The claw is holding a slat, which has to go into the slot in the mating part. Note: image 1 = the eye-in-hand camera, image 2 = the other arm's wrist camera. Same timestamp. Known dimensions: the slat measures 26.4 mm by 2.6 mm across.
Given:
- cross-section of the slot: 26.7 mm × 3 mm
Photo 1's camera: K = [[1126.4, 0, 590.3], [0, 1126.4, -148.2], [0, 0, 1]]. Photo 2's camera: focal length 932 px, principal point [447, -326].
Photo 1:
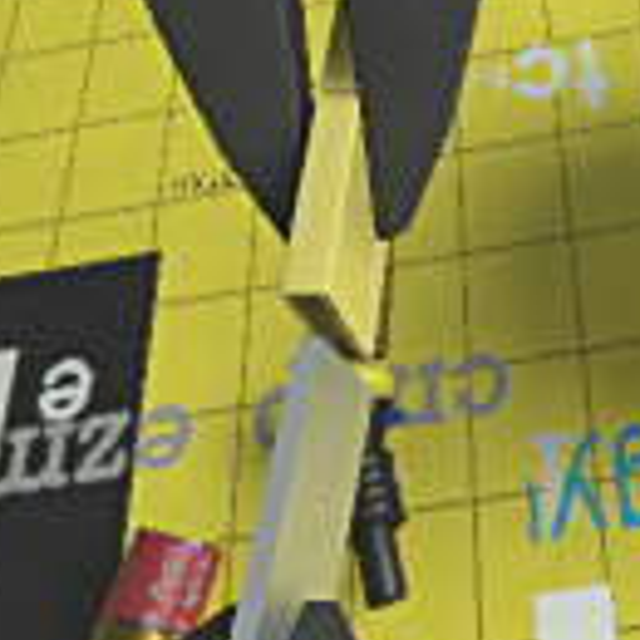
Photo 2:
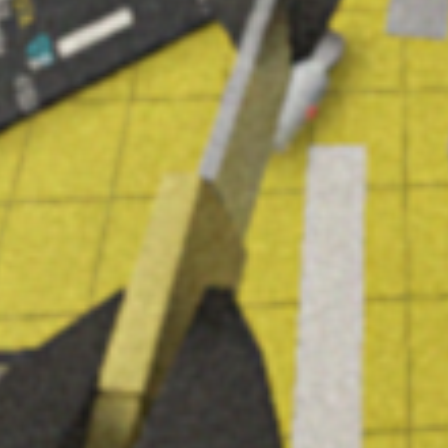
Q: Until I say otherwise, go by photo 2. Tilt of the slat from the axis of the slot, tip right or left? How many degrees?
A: 3.5° left
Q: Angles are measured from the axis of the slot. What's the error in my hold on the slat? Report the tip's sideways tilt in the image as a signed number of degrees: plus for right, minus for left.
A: -3.5°
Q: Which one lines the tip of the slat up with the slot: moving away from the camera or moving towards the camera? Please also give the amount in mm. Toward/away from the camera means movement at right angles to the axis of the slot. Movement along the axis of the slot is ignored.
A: 6 mm towards
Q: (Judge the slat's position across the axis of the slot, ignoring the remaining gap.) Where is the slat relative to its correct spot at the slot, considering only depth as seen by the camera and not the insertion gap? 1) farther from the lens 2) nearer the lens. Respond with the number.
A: 1
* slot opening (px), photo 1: [329, 330]
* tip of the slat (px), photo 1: [340, 363]
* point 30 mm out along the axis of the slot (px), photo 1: [279, 628]
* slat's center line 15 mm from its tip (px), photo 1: [312, 500]
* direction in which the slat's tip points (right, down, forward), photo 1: [0.09, -0.79, 0.60]
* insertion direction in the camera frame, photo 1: [0.03, -0.78, 0.62]
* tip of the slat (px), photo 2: [221, 215]
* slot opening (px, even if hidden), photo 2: [209, 215]
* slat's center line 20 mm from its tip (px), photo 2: [261, 88]
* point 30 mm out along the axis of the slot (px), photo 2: [260, 23]
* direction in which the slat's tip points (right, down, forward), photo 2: [-0.15, 0.63, -0.76]
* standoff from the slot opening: 2 mm
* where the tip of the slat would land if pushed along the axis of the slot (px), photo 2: [217, 231]
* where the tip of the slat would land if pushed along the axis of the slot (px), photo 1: [343, 345]
